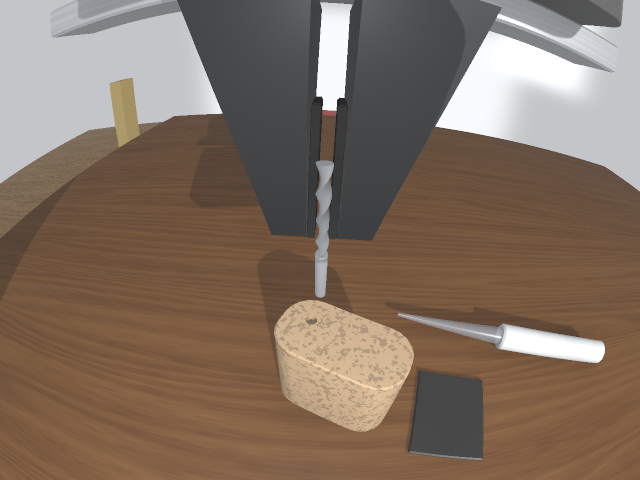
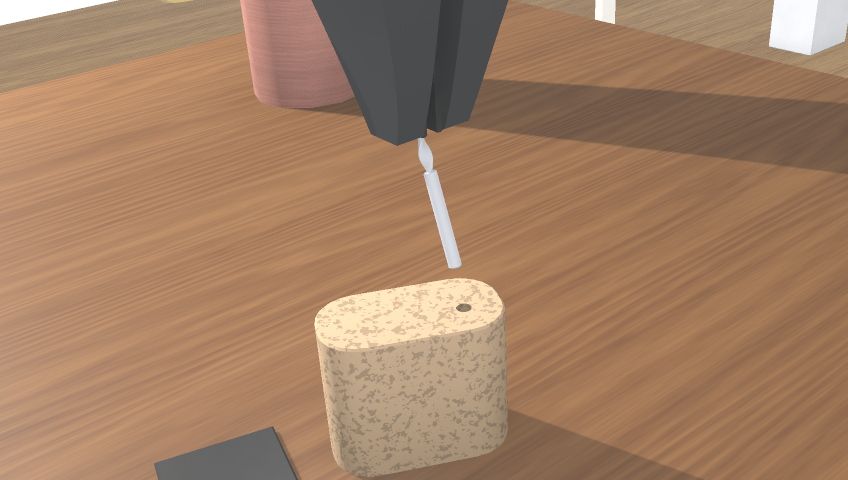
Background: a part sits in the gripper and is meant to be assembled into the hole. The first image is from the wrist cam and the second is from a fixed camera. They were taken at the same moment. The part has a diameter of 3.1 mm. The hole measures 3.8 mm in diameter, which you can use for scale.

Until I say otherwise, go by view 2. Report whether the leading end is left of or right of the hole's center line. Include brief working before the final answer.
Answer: Leading end at (455, 267), hole at (463, 307)
Gap along the axis ≈ 12.3 mm
Pushed straight in, it lands at (457, 312)
Its miss has a component of 6.3 px left
Scale that way ≈ 4.24 px/mm
Offset = 6.3 / 4.24 = 1.5 mm
Answer: Left
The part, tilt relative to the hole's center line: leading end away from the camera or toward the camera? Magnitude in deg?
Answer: Toward, 17 deg
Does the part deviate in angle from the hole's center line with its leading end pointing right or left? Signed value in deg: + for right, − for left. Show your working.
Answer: Leading end at (455, 267)
20 mm back along its center line: (433, 183)
If it were straight, that would be at (451, 188)
The difference has a component of 18.7 px left
At about 4.51 px/mm, that's 18.7 / 4.51 = 4.1 mm
Its back end leans asin(4.1 / 20) = 12° that way, so its leading end points right
Answer: 12
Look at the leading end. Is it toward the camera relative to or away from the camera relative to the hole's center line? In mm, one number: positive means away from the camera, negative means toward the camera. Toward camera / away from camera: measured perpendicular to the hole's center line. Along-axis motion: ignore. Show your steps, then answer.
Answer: View 2: leading end at (455, 267), hole at (463, 307)
View 1: leading end at (320, 293), hole at (311, 320)
Let g be the gap along the axis, d the offset away from view 2's camera, and s the offset to the right in view 2
s ≈ -1.5 mm
In view 2 it looks 9.4 mm out along the axis: 0.84 g + 0.54 d = 9.4
In view 1 it looks 8.2 mm out along the axis: 0.64 g - 0.59 d + 0.5 s = 8.2
Solving: g = 12.3 mm, d = -1.8 mm
Answer: -1.8
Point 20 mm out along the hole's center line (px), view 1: (313, 275)
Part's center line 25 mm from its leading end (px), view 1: (321, 248)
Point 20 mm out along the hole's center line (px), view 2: (460, 233)
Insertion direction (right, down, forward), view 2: [0.06, 0.87, 0.48]
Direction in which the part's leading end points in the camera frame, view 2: [0.26, 0.94, 0.20]
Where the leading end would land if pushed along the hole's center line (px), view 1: (318, 319)
